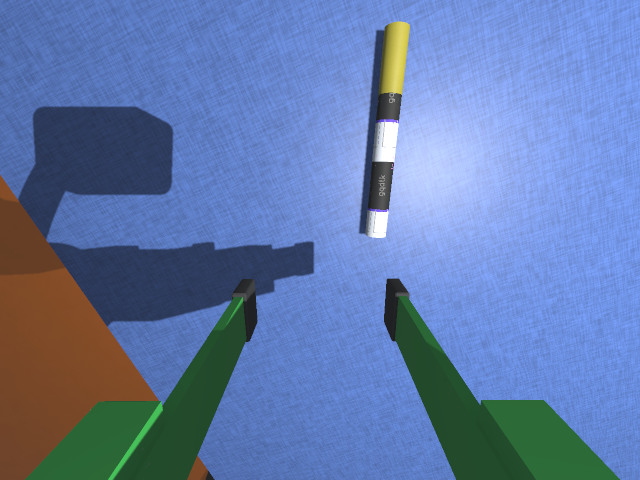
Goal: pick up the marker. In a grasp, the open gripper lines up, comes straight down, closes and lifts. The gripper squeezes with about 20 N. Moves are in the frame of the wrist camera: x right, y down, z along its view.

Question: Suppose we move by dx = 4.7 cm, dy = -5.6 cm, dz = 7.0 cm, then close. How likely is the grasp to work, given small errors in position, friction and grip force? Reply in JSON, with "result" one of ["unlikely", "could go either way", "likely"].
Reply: {"result": "could go either way"}
